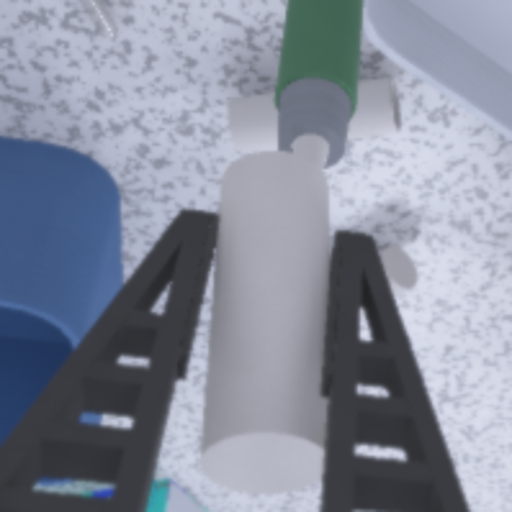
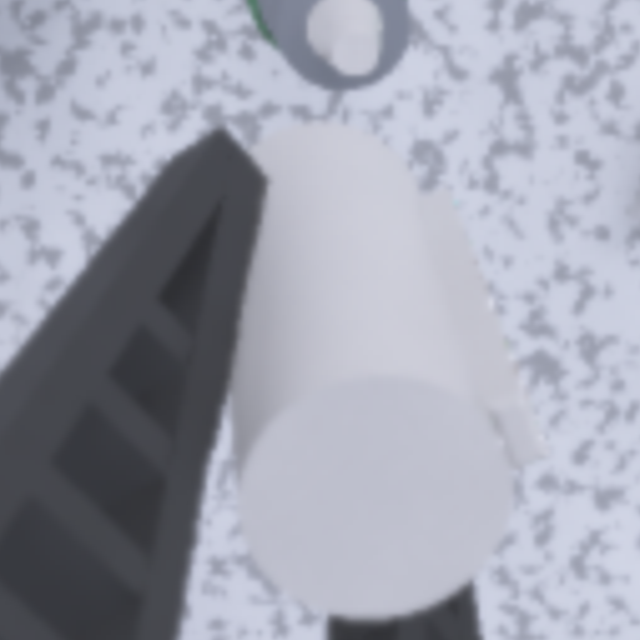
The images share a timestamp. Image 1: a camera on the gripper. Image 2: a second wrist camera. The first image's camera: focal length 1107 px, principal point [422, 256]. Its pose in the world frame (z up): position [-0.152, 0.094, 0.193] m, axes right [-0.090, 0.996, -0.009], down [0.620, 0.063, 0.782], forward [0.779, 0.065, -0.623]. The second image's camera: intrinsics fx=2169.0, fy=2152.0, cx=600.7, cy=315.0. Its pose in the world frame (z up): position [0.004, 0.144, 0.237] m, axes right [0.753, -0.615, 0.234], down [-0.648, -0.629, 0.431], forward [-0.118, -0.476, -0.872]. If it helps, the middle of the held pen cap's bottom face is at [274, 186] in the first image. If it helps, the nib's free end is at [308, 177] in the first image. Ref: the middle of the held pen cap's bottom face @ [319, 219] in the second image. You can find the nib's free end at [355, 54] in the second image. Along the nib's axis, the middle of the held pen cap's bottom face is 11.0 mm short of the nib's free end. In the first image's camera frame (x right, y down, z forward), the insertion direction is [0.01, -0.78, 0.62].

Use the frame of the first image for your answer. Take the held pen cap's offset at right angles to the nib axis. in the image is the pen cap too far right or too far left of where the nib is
too far left
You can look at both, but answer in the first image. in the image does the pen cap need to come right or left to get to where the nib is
right
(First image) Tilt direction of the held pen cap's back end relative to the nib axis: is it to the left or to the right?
Right
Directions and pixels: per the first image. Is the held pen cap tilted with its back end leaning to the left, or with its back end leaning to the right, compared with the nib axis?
Right
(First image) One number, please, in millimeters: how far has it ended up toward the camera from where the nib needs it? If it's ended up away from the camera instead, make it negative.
+9.2 mm
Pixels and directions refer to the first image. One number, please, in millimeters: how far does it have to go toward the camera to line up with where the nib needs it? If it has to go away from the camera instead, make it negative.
-9.2 mm
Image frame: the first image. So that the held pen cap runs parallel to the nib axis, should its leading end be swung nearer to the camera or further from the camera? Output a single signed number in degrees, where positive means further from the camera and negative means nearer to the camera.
-0.7
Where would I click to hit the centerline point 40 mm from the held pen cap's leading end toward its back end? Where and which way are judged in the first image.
[267, 418]
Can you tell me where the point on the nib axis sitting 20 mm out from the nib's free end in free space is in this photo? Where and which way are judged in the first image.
[298, 274]
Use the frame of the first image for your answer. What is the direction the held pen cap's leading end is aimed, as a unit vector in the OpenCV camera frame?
[-0.06, -0.78, 0.62]
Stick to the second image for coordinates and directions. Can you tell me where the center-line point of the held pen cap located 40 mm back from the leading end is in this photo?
[366, 449]
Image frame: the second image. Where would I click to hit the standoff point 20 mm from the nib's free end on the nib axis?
[393, 143]
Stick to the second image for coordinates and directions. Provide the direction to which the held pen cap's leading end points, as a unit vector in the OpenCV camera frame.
[-0.19, -0.39, 0.90]
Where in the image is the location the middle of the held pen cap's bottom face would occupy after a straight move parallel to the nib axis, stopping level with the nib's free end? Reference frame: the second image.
[303, 166]
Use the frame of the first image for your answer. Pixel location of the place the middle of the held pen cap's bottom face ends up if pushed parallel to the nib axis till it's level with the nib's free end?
[281, 133]
